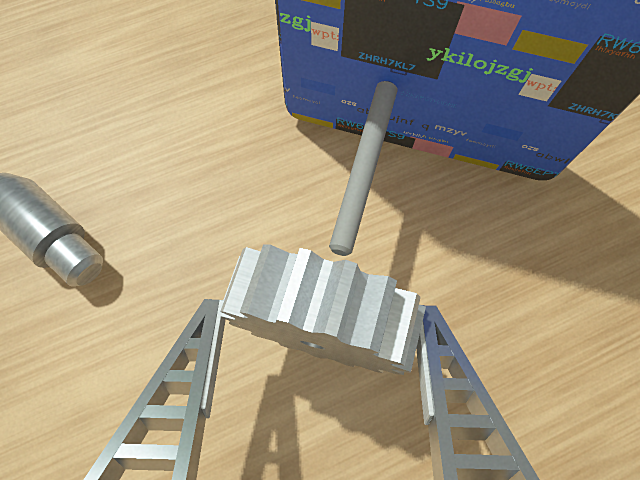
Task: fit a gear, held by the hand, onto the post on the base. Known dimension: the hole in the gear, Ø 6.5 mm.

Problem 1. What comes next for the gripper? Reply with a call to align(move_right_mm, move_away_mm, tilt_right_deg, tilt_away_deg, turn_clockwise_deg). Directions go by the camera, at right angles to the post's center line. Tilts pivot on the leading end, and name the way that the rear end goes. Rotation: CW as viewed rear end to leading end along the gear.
align(0.0, 0.0, 0, 0, 0)
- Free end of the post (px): (339, 252)
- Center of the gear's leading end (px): (330, 284)
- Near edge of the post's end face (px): (340, 250)
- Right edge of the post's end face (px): (347, 255)
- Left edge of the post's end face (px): (331, 250)
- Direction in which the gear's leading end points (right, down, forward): [0.28, -0.91, 0.31]
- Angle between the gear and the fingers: 25°
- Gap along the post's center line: 9 mm
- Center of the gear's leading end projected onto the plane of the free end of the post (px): (339, 252)
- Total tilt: 0°
